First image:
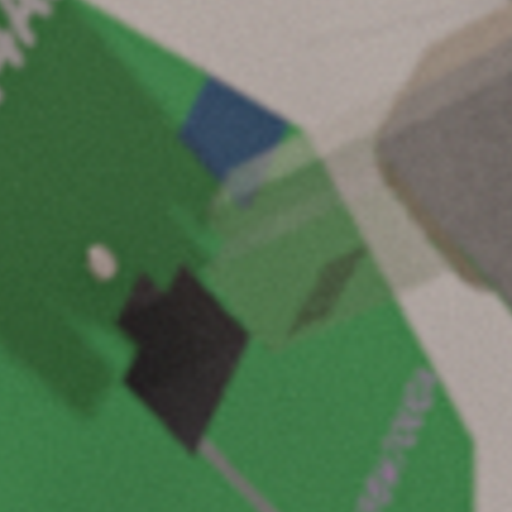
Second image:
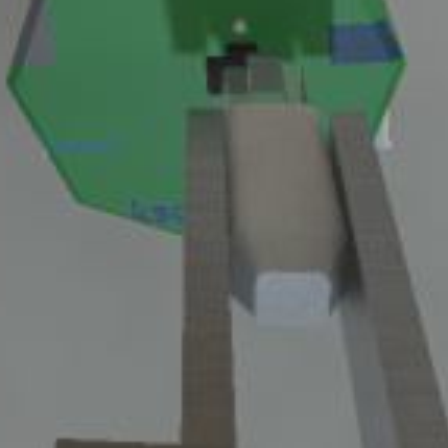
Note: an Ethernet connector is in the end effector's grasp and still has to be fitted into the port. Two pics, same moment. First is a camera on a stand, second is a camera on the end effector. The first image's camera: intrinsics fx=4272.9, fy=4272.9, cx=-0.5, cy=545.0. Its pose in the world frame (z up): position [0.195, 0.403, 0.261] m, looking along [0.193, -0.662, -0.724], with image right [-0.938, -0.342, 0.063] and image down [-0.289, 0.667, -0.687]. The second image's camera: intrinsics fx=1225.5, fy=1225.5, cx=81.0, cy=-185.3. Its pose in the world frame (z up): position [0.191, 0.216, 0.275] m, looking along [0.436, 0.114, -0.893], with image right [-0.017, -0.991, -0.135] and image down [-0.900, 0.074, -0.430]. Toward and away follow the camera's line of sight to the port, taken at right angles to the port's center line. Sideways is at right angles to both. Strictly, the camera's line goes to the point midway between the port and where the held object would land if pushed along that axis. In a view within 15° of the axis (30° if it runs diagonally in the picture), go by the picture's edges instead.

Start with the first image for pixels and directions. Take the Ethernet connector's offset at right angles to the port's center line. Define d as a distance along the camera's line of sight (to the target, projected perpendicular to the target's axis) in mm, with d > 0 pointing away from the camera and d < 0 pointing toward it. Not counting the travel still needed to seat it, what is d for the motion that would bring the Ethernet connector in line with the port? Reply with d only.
-1.7
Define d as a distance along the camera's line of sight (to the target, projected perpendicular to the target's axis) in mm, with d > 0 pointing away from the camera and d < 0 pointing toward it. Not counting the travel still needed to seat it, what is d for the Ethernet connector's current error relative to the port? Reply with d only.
1.7
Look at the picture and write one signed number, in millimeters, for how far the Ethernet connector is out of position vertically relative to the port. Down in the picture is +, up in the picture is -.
-3.0 mm
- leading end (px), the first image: x=268, y=261
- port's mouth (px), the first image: x=187, y=358
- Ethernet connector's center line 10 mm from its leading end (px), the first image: x=391, y=201
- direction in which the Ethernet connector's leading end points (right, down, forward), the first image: [-0.69, 0.31, 0.65]
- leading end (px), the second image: x=262, y=85
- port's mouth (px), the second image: x=243, y=74
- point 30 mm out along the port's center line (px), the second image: x=251, y=177
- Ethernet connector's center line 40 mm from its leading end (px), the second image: x=285, y=251
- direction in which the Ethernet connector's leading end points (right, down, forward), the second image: [0.07, -0.30, 0.95]
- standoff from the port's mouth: 7.8 mm
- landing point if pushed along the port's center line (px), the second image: x=259, y=62
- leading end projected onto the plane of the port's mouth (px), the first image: x=180, y=307
